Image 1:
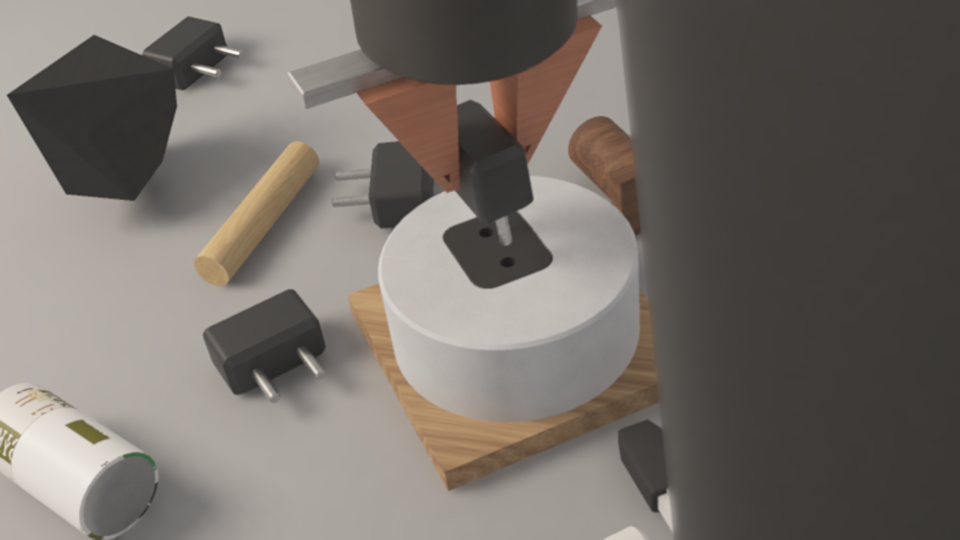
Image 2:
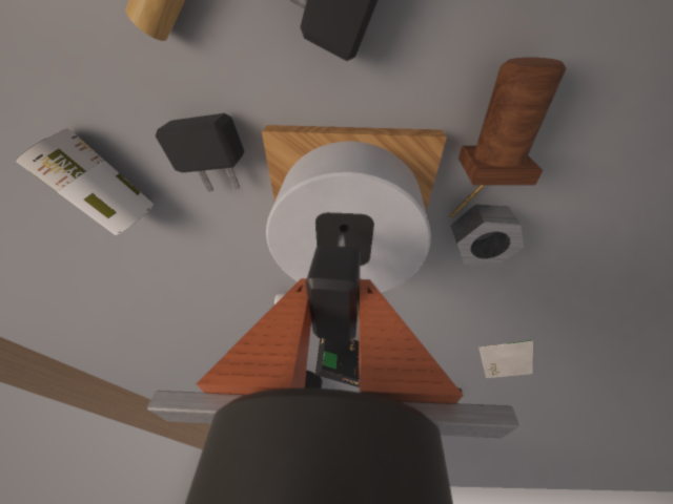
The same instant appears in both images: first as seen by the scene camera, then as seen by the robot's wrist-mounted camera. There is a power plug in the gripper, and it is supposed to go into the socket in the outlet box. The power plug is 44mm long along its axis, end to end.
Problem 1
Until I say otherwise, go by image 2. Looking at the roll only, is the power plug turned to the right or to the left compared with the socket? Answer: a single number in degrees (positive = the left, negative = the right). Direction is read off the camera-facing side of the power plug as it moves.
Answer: +2
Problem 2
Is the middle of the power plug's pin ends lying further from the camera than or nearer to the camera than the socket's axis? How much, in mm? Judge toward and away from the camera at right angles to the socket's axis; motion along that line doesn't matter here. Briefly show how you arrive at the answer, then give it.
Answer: Image 2: tip at (343, 251), socket at (344, 241)
Image 1: tip at (494, 228), socket at (496, 247)
Let g be the gap along the axis, d the offset away from image 2's camera, and s the offset to the right in image 2
s ≈ 0.1 mm
In image 2 it looks 5.2 mm out along the axis: 0.66 g + 0.75 d = 5.2
In image 1 it looks 6.6 mm out along the axis: 0.76 g - 0.62 d + 0.19 s = 6.6
Solving: g = 8.3 mm, d = -0.4 mm
Answer: 0.4 mm nearer
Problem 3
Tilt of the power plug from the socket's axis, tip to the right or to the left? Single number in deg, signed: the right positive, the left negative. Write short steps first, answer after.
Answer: Tip at (343, 251)
30 mm back along its center line: (336, 292)
If it were straight, that would be at (339, 295)
The difference has a component of 3.7 px to the left
At about 2.16 px/mm, that's 3.7 / 2.16 = 1.7 mm
Its back end leans asin(1.7 / 30) = 3° that way, so its tip points to the right
Answer: +3
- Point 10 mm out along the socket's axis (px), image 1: (494, 226)
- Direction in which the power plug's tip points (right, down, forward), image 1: [0.17, 0.74, 0.64]
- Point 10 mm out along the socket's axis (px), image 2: (343, 253)
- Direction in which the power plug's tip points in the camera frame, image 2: [0.13, -0.65, 0.75]
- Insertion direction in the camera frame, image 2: [0.08, -0.69, 0.72]
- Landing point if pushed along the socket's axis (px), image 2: (344, 241)
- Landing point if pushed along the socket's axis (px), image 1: (496, 246)
